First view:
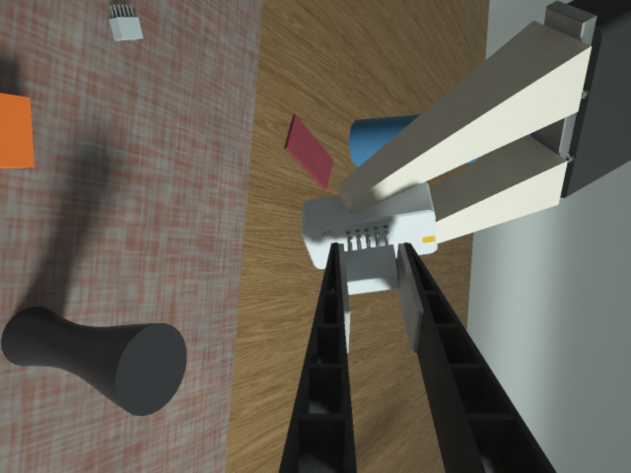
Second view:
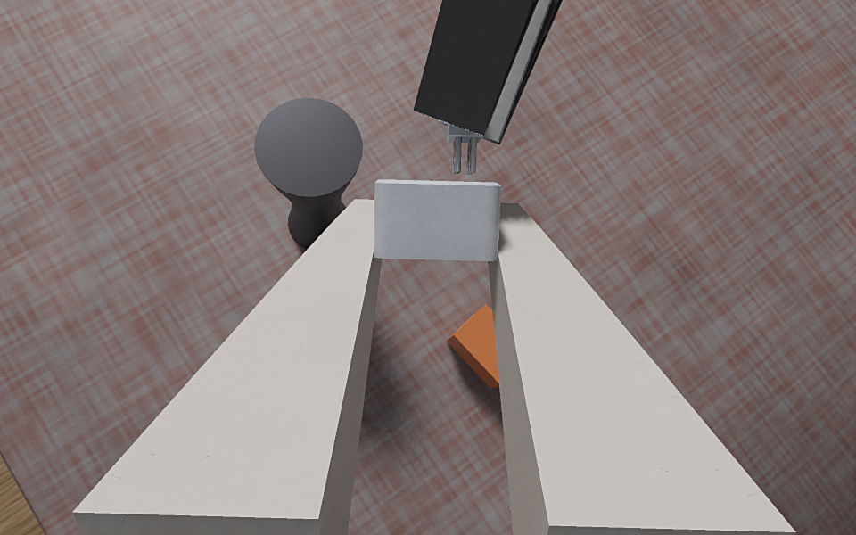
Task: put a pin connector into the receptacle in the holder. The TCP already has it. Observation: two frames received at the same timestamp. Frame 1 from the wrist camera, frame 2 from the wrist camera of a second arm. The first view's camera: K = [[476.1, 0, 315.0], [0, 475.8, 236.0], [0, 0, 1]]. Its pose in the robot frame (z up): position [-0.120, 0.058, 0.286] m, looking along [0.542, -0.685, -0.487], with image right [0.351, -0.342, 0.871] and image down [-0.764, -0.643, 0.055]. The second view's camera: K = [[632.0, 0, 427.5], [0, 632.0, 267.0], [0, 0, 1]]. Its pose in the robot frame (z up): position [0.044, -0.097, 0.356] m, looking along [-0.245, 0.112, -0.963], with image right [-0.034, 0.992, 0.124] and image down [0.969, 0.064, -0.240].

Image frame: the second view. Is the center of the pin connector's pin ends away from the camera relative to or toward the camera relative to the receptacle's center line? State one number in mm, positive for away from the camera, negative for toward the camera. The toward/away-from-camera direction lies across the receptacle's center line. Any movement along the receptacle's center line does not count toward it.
0
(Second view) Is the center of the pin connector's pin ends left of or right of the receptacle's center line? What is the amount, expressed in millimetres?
0 mm
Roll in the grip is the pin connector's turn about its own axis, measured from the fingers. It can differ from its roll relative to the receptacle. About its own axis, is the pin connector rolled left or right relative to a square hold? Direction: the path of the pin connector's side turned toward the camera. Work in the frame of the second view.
Right
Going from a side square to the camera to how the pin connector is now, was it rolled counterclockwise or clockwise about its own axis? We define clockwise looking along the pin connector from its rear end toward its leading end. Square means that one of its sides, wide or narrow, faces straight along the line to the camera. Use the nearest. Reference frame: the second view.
Counterclockwise
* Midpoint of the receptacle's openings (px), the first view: x=367, y=232
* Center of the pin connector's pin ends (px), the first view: x=367, y=237
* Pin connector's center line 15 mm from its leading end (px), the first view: x=370, y=269
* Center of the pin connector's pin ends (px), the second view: x=463, y=173
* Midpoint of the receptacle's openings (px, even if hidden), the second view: x=462, y=183
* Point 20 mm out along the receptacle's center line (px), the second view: x=465, y=98
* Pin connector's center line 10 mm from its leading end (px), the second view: x=465, y=131
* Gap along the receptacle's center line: 2 mm
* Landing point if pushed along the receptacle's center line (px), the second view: x=463, y=183
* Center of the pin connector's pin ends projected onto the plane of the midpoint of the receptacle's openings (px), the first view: x=367, y=232
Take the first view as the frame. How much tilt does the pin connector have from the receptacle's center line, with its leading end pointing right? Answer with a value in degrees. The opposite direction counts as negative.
0
